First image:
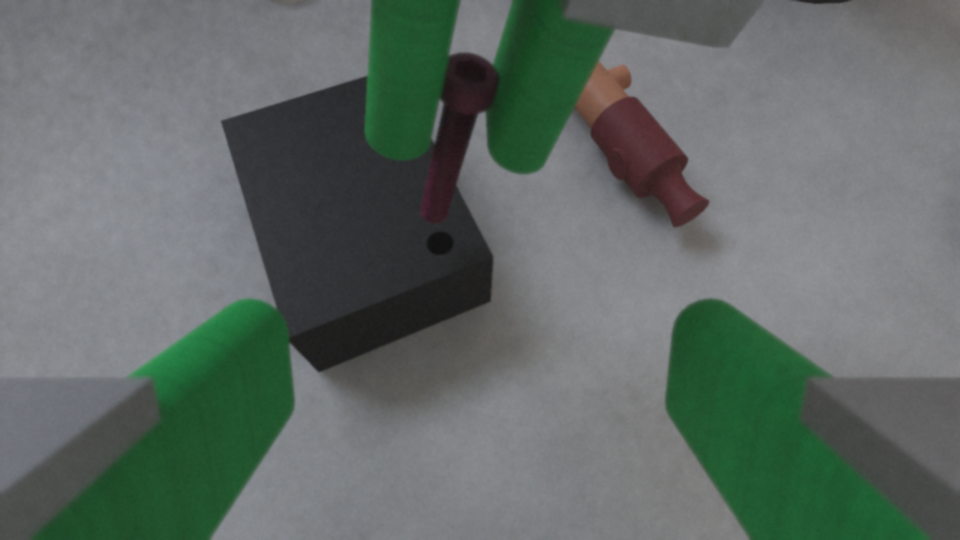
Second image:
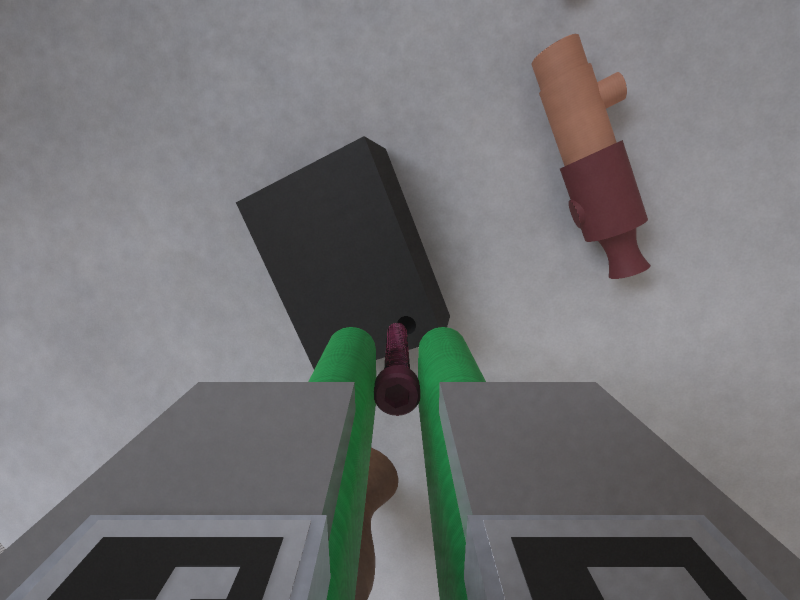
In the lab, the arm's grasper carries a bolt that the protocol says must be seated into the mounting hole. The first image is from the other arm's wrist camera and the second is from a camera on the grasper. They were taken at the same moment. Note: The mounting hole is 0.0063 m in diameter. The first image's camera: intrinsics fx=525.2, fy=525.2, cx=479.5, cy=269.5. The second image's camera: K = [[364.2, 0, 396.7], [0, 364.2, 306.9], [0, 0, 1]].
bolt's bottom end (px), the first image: (433, 212)
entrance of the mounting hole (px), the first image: (440, 243)
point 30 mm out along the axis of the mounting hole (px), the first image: (429, 160)
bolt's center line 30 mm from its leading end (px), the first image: (460, 112)
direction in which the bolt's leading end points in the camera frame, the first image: [-0.22, 0.46, 0.86]
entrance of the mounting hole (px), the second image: (406, 325)
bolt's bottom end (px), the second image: (397, 331)
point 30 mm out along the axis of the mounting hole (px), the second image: (383, 363)
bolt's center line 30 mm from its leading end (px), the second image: (397, 376)
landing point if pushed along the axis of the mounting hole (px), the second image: (404, 321)
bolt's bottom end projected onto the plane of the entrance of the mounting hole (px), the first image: (436, 237)
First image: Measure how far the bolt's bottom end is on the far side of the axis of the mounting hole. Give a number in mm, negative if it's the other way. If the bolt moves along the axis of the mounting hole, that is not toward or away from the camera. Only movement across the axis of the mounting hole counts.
1.5
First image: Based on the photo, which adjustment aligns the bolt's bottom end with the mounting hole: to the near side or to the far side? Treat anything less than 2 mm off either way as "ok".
ok
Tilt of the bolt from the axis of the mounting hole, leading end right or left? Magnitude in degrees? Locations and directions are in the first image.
left, 12°
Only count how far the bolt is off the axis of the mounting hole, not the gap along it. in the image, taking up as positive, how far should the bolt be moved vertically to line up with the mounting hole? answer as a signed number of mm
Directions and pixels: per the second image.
-1.4 mm
